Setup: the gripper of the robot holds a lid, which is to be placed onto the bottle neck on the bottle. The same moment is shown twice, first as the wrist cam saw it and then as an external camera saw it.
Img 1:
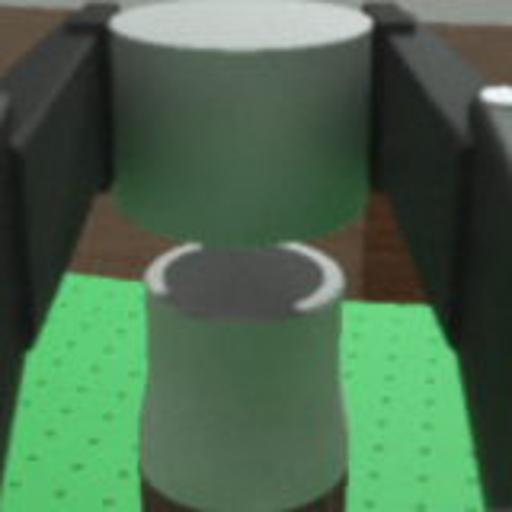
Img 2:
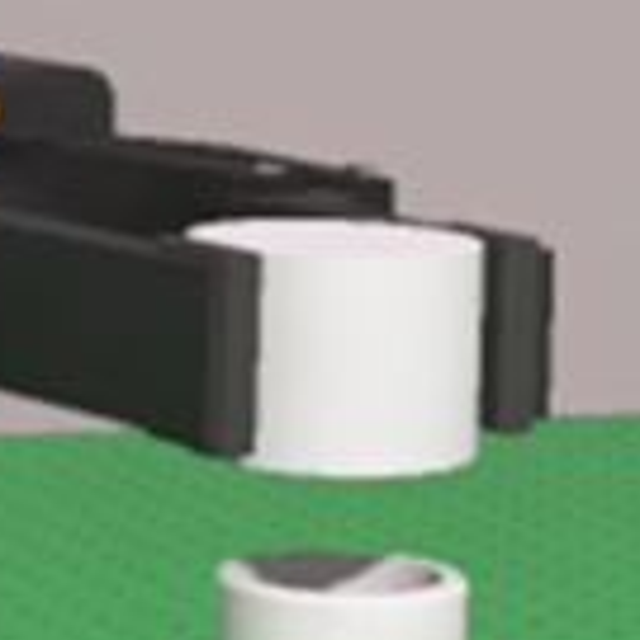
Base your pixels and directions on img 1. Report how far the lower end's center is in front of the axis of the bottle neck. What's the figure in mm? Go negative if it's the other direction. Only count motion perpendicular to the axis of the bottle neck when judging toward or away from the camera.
4
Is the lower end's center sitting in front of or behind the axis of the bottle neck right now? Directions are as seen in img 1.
In front
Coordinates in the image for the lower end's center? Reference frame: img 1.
(240, 198)
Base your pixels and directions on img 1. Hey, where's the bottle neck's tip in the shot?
(243, 274)
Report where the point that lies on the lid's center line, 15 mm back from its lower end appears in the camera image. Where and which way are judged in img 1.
(240, 97)
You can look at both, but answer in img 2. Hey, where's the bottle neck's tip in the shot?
(341, 573)
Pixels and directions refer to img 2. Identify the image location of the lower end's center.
(327, 451)
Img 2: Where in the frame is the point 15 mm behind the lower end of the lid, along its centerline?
(332, 327)
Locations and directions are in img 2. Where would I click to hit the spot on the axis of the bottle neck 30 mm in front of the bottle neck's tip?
(349, 325)
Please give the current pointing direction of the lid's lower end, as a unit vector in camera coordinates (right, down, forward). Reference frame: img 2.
[-0.03, 1.00, 0.01]
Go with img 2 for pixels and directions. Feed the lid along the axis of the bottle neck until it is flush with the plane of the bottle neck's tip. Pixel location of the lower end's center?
(323, 567)
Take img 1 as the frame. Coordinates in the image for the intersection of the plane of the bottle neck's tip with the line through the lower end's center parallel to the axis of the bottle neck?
(240, 286)
